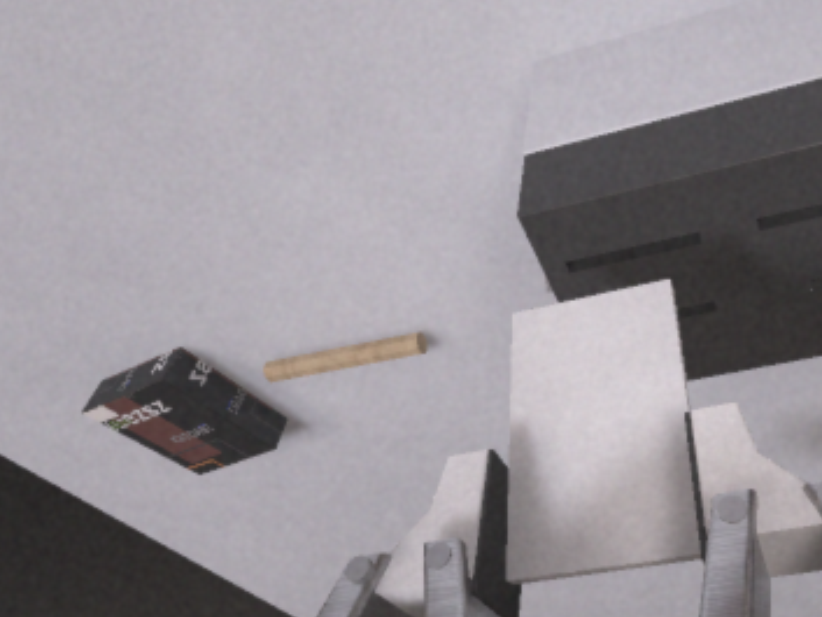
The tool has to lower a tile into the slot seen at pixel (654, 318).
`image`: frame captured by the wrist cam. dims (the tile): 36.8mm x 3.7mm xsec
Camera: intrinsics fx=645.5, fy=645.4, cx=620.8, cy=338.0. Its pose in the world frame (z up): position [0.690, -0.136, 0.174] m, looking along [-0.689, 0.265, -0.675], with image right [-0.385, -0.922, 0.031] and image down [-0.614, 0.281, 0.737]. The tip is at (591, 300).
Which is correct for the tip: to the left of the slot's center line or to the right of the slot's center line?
Left
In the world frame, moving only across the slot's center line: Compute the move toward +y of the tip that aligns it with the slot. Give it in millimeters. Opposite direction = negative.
-2
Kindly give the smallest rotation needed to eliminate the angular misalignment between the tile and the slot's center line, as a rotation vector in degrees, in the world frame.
[2, 10, 0]
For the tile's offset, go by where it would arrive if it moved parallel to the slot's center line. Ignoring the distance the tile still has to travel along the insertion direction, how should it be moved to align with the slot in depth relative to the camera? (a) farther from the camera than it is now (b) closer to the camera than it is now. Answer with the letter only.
a
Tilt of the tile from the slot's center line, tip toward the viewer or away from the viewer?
Toward
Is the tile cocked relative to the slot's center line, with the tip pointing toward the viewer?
Yes
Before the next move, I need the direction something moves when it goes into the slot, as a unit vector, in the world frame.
[0.00, 0.00, -1.00]
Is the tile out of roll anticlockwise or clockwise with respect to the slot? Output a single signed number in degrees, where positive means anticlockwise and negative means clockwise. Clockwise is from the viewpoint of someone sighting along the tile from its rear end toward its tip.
1
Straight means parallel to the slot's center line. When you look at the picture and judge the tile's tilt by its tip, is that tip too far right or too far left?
The tip is too far left.
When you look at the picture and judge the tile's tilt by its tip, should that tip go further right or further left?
The tip should go further right.
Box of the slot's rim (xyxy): [593, 301, 716, 335]
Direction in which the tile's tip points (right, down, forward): [-0.07, -0.85, 0.53]
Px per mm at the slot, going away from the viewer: 2.3
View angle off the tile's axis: 54°
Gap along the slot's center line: 30 mm
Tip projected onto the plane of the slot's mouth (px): (591, 218)
